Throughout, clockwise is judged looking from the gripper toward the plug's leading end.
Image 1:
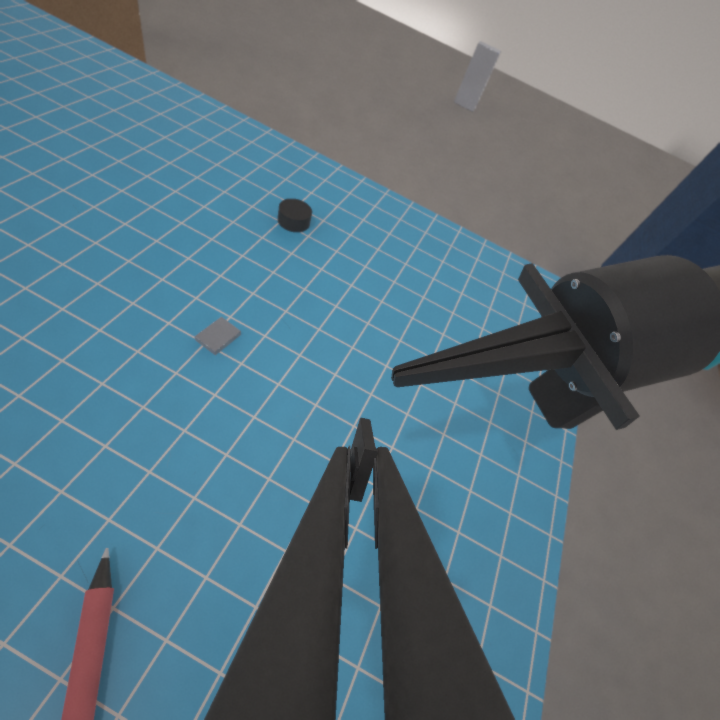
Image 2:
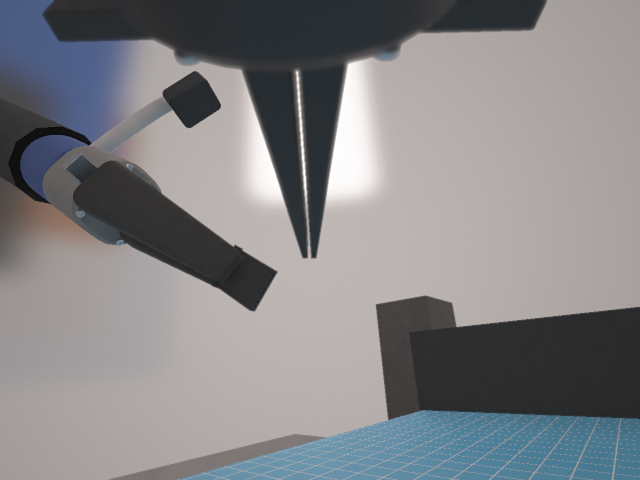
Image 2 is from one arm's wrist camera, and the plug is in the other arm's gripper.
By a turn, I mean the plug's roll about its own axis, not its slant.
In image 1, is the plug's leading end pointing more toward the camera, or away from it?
Away

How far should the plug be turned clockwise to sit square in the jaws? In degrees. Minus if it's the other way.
-15
